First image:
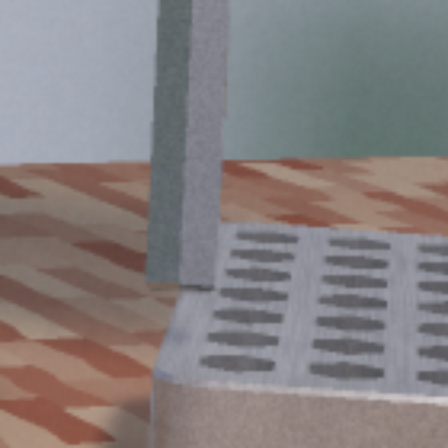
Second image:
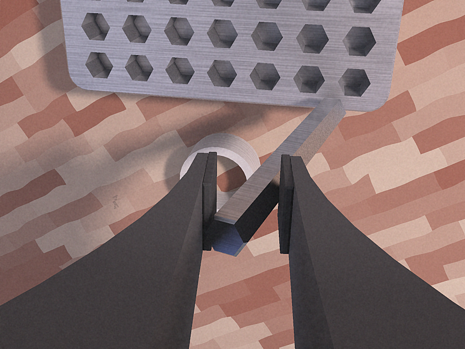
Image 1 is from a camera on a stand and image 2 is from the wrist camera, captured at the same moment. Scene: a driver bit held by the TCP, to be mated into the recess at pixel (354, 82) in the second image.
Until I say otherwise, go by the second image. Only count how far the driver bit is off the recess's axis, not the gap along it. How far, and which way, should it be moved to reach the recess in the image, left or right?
7.2 mm right
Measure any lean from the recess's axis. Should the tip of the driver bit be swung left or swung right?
It should be swung left.
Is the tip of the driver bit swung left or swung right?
It's swung right.
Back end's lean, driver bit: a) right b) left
b
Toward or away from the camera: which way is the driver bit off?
Away from the camera
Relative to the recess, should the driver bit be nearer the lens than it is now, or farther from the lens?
Nearer
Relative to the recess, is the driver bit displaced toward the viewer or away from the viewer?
Away from the viewer
